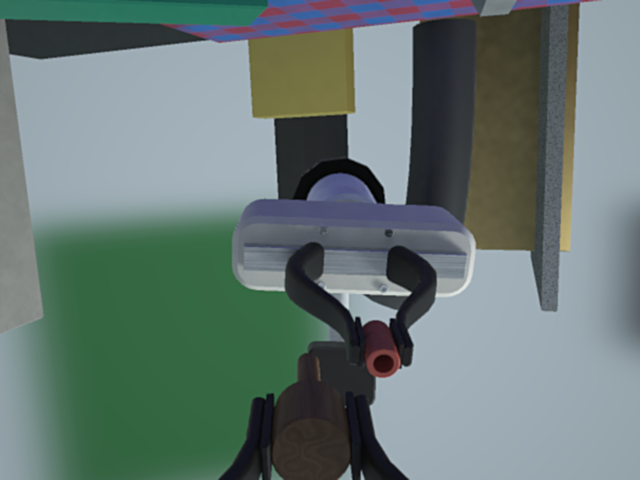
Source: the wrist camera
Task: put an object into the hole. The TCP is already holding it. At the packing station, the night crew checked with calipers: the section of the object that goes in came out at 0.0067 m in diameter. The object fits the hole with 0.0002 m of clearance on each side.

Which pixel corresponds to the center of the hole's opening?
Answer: (383, 363)

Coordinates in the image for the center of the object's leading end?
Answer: (308, 362)

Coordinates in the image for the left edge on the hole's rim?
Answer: (373, 365)

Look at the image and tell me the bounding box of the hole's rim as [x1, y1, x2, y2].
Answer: [373, 354, 394, 373]

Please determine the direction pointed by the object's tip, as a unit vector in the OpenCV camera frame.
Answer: [-0.03, -0.19, 0.98]

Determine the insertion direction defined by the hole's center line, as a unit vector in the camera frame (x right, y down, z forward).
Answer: [-0.02, -0.28, 0.96]

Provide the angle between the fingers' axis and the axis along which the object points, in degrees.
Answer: 5 degrees

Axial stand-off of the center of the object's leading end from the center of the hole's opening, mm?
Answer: 12 mm

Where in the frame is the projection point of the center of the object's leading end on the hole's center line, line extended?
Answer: (388, 382)

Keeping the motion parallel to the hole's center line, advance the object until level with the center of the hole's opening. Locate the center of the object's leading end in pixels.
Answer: (307, 344)

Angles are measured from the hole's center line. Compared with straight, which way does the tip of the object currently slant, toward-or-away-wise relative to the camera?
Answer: Away from the camera

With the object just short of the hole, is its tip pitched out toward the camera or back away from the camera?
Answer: Back away from the camera

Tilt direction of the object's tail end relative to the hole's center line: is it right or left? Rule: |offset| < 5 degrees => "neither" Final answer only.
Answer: neither

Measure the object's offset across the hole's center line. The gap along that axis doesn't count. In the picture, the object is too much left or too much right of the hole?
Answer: Too much left

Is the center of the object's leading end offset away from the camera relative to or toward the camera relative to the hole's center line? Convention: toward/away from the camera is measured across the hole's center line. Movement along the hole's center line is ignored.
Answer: toward

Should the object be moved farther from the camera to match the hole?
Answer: Yes
